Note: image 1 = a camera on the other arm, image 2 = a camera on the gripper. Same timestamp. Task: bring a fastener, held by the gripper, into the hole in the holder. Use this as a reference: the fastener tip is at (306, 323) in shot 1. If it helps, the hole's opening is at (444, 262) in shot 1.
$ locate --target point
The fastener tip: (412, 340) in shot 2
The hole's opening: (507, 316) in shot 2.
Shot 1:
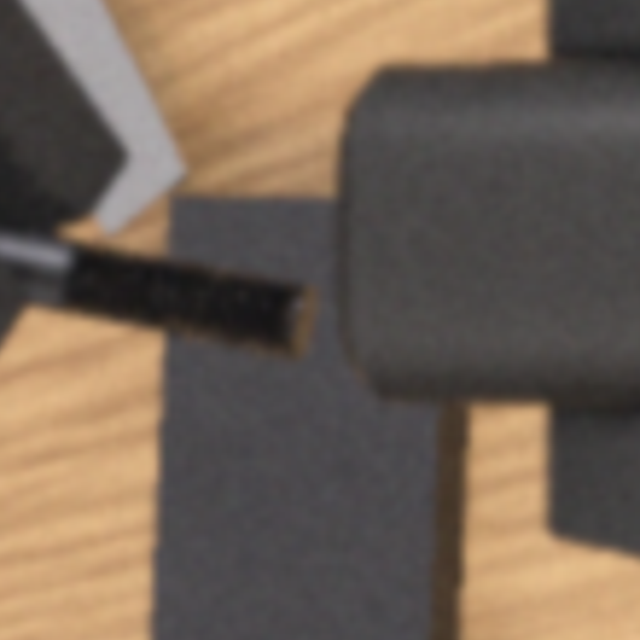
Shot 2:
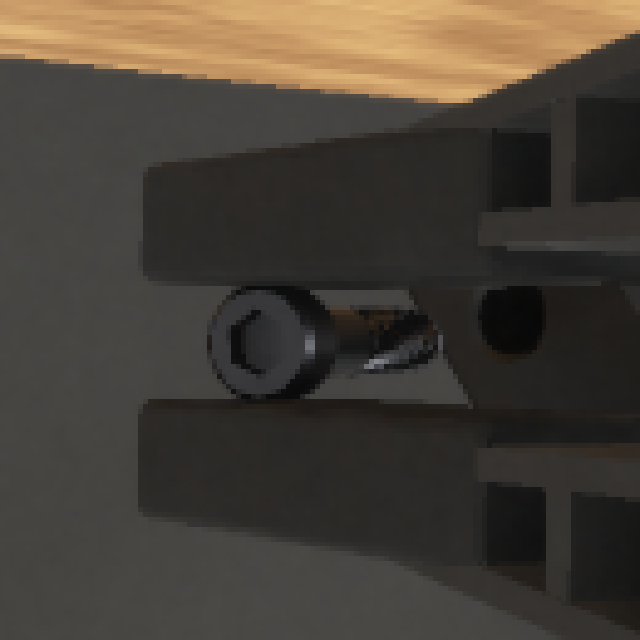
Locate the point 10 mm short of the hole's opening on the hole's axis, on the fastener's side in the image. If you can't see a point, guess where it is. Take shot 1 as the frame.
(287, 262)

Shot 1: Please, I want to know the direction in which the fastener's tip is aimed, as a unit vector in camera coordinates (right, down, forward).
[0.98, 0.19, -0.07]

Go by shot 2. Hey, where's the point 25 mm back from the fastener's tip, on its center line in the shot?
(281, 342)

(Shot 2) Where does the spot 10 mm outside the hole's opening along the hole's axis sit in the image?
(437, 313)

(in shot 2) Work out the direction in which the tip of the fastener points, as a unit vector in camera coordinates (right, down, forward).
[0.41, 0.01, 0.91]

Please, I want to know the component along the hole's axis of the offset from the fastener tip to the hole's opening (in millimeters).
8.9 mm

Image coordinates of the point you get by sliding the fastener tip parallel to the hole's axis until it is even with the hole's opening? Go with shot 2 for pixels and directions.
(474, 341)

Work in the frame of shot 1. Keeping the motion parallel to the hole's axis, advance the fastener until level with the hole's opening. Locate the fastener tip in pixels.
(444, 324)

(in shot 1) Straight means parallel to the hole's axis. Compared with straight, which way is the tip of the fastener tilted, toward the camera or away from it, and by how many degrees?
Away from the camera, 9°

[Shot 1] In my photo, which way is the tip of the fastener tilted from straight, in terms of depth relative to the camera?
Away from the camera

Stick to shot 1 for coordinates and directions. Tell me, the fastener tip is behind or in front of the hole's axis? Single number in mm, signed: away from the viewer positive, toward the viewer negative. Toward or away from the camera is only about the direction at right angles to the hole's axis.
+0.2

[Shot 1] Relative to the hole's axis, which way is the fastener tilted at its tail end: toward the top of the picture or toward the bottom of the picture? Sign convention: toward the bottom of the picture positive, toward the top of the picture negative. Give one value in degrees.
-11

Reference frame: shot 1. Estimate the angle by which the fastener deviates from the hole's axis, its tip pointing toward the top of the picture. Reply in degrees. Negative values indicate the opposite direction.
-11
